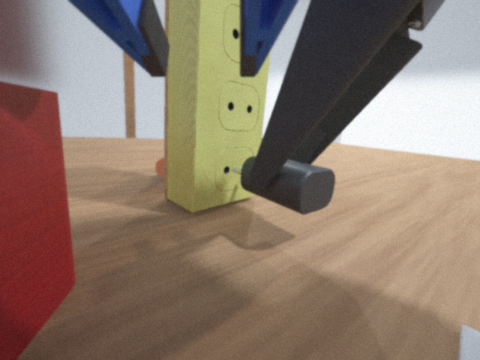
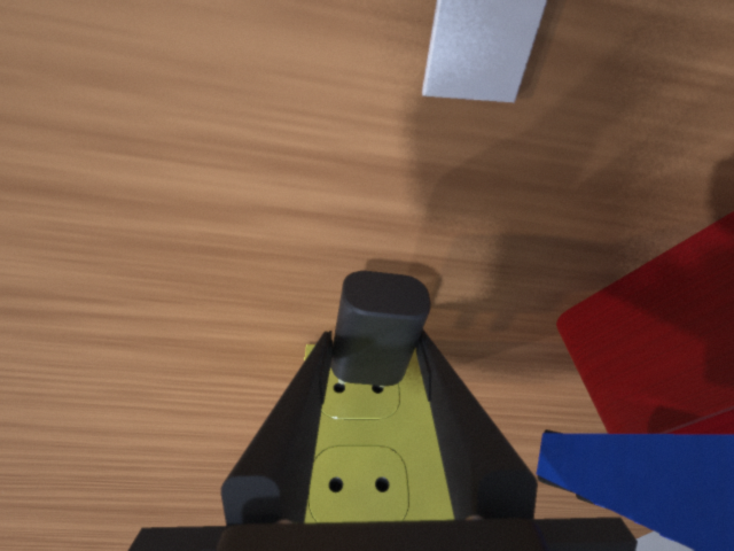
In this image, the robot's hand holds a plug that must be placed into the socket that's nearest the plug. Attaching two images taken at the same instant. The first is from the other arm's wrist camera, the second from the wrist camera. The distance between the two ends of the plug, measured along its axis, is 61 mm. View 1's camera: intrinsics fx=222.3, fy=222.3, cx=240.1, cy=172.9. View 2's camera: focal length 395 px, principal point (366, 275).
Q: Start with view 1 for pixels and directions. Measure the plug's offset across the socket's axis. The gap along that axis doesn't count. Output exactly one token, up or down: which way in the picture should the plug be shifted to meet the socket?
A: down
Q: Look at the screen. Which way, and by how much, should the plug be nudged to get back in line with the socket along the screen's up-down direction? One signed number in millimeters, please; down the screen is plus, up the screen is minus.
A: +2.1 mm
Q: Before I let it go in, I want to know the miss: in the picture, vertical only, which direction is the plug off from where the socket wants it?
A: Up
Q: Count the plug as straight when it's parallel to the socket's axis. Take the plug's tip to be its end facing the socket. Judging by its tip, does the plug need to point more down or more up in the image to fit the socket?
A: down
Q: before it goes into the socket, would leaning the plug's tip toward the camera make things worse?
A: no
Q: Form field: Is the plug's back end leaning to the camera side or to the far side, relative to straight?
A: The back end leans 6° to the camera side.
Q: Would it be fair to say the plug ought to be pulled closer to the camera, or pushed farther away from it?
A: pushed
